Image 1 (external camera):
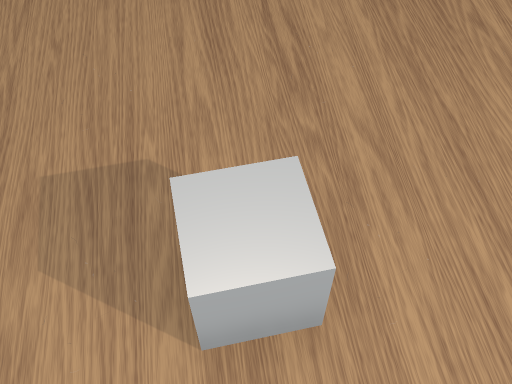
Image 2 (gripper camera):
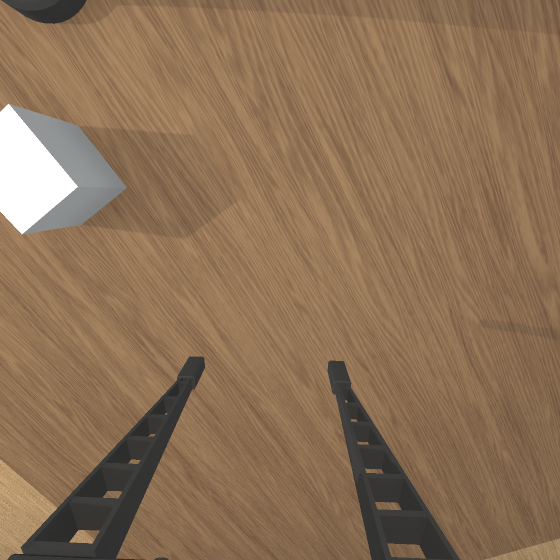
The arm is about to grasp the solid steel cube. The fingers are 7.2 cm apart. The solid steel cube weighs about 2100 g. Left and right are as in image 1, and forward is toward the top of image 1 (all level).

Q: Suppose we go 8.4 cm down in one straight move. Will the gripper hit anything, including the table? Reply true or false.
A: false
